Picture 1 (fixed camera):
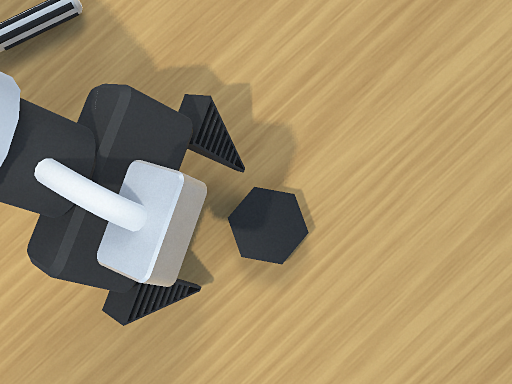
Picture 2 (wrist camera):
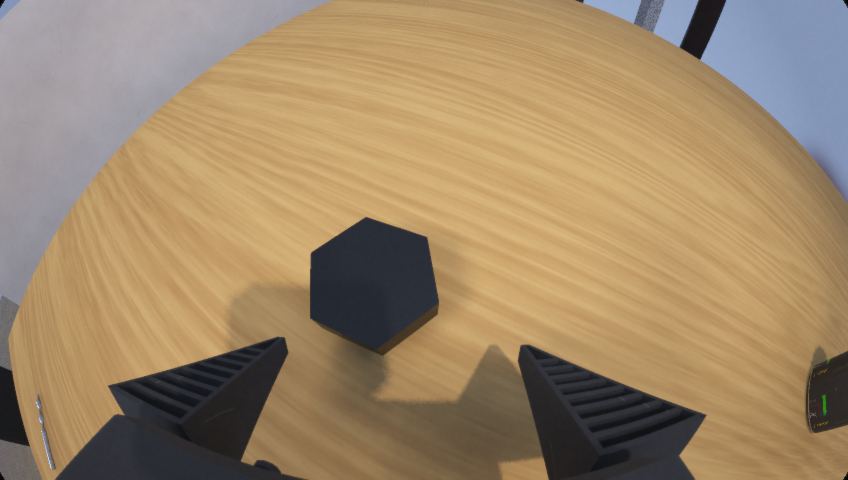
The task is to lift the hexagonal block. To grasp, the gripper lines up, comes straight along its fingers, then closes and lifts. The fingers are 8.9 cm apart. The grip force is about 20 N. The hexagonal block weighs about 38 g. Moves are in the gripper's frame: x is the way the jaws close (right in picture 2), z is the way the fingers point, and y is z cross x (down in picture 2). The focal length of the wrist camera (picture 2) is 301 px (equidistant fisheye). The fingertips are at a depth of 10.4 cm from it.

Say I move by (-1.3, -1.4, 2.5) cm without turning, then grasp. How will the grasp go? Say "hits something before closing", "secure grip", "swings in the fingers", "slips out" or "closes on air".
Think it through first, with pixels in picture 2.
Open fingertips: (279, 286) and (479, 292)
Their height above the table: 1.4 cm
Way in: clear.
The fingers overlap it by 0.8 cm from their tips.
Width at the pads: 5.5 cm
Once gripped, the pads press on it about 5° from head-on.
Weight: about 38 g
Center of mass: (373, 284)
The pads can hold that.
Answer: secure grip
